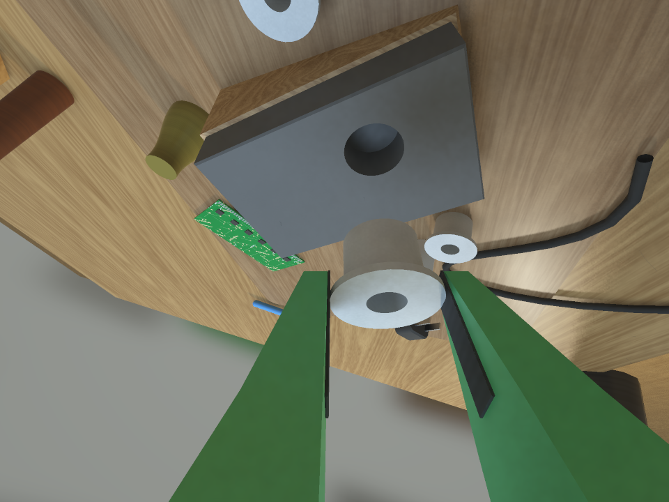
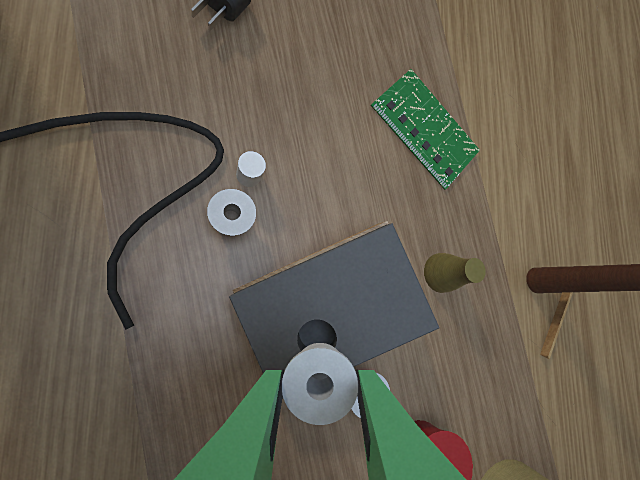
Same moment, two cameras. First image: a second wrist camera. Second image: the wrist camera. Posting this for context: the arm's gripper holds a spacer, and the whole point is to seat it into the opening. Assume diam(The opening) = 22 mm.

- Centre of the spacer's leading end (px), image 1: [379, 244]
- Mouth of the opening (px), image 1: [373, 151]
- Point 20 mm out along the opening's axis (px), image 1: [378, 186]
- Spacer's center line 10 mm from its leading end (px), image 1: [383, 273]
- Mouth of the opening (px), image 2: [317, 339]
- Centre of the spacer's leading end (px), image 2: [320, 367]
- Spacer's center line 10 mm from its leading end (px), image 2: [320, 377]
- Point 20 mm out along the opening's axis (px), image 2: [316, 350]
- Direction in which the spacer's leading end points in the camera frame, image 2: [0.00, 0.01, 1.00]
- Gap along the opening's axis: 44.2 mm
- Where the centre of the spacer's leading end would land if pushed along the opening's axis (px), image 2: [320, 337]
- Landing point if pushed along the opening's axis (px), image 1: [369, 153]

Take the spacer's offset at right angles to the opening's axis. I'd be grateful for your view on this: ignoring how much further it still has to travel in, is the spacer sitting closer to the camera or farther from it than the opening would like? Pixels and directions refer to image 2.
closer

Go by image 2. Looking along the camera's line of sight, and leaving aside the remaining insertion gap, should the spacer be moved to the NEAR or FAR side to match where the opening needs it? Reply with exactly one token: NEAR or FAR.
FAR

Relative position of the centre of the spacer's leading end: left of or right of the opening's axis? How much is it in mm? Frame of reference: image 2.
Right, 1.6 mm

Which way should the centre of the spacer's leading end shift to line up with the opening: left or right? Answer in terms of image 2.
Left
